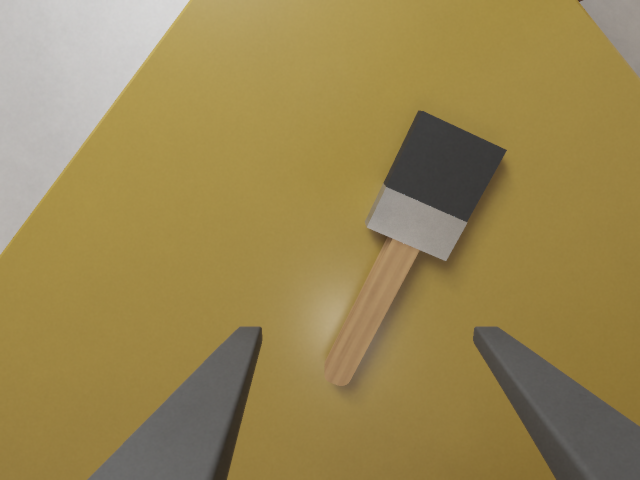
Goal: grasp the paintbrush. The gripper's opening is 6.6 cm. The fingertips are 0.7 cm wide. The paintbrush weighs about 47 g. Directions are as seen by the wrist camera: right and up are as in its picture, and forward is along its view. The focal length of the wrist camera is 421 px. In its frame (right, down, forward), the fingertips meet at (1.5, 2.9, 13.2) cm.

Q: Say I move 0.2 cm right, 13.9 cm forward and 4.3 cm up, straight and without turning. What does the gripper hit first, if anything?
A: The paintbrush

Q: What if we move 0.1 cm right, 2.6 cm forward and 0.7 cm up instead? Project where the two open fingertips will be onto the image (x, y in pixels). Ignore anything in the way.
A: (274, 300) and (450, 300)

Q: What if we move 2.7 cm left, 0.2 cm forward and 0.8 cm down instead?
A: (178, 358) and (387, 358)
